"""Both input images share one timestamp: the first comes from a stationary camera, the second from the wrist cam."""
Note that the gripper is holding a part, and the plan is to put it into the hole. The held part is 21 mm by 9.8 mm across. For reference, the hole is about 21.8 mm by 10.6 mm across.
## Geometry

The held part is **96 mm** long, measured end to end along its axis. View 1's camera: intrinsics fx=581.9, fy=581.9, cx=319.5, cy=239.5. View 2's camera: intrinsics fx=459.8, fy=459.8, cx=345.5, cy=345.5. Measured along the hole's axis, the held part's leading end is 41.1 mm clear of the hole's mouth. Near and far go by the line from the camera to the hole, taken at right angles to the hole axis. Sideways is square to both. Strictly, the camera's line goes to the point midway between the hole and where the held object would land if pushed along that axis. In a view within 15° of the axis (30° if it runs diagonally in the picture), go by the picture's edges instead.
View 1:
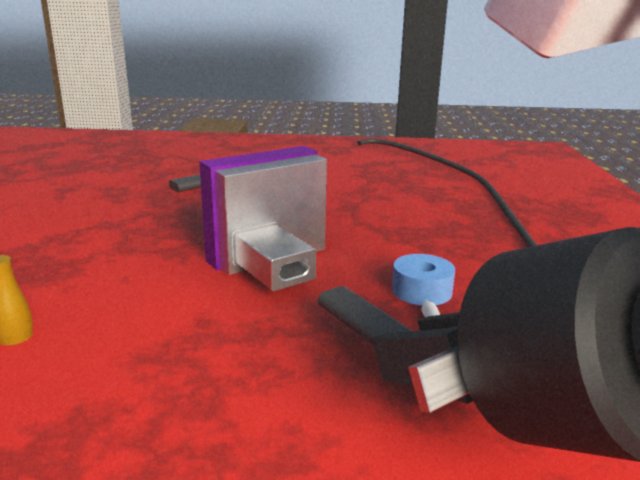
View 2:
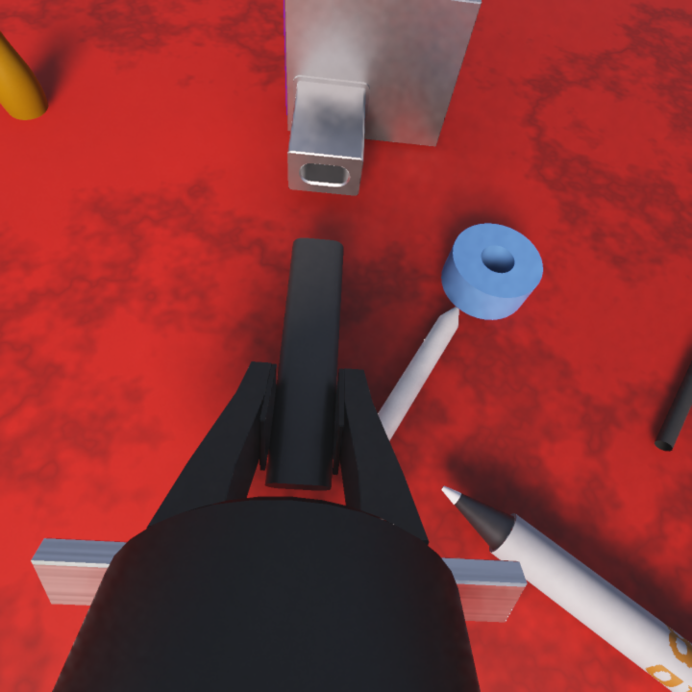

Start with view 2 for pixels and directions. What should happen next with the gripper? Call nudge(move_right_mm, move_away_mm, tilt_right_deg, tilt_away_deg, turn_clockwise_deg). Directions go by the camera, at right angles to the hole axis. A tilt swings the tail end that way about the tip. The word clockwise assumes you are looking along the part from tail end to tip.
nudge(0.1, 0.2, 0, 0, 0)
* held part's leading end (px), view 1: (332, 296)
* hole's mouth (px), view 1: (294, 270)
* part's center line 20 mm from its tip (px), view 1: (353, 310)
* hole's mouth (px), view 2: (324, 175)
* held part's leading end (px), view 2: (318, 246)
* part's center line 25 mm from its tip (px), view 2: (314, 297)
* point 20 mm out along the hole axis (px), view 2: (321, 208)
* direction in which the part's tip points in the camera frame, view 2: [0.04, -0.89, 0.45]
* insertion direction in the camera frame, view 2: [0.04, -0.89, 0.45]
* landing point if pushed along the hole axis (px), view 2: (324, 174)
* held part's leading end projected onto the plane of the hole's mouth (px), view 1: (294, 269)
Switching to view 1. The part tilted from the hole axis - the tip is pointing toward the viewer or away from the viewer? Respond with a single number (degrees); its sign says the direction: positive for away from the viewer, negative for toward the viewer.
0
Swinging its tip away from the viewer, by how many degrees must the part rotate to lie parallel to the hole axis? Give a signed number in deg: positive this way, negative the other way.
0
